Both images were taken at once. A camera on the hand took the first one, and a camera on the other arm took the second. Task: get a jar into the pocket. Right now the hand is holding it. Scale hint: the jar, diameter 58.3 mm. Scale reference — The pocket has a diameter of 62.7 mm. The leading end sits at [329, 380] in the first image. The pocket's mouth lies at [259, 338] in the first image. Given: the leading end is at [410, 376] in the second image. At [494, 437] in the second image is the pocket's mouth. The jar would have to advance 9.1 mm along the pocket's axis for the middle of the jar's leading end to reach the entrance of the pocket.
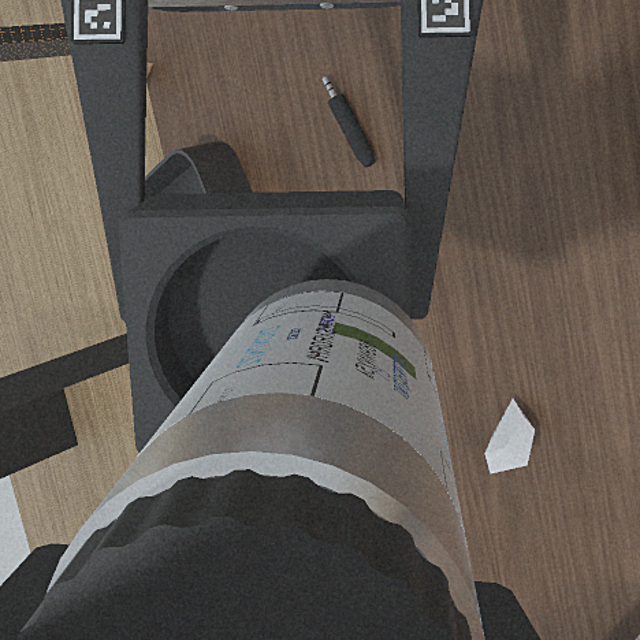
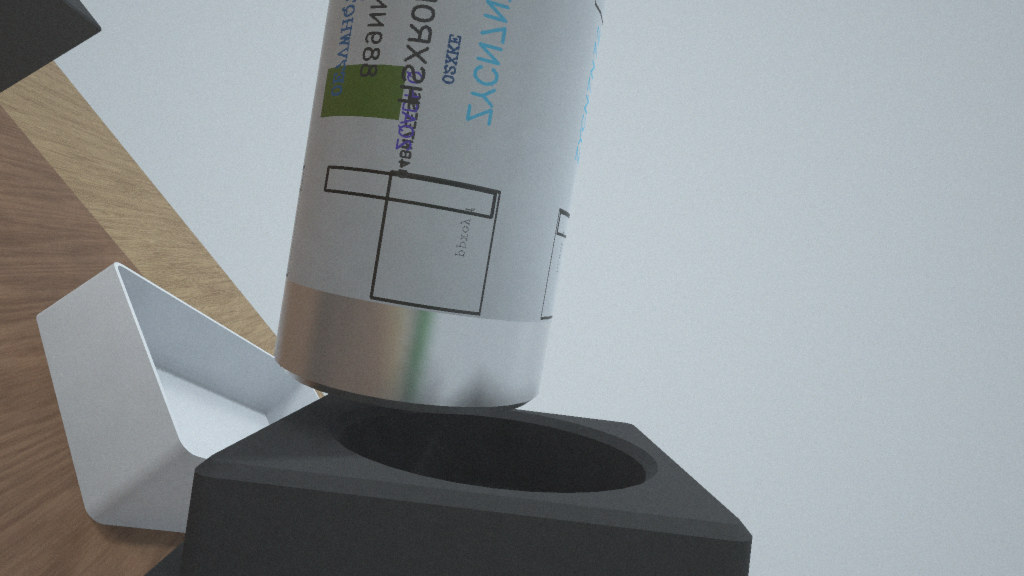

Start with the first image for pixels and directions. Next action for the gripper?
Swing the jar's rear end 3.4° to the right and 3.8° away from the viewer, pivoting on its leading end. Shift the jar 21.9 mm to the left and 4.4 mm toward the viewer. Then push it straight in.
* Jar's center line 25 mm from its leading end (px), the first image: [321, 410]
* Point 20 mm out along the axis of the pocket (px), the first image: [251, 363]
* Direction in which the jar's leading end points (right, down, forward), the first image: [0.06, -0.13, 0.99]
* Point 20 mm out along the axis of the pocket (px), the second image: [506, 342]
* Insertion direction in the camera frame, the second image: [-0.12, 0.99, -0.04]
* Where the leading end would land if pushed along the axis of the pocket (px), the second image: [405, 416]
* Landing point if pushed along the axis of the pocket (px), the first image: [330, 368]
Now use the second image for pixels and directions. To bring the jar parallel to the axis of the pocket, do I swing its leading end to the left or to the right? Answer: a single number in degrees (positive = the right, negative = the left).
2.2
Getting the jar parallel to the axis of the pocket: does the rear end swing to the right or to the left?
Left
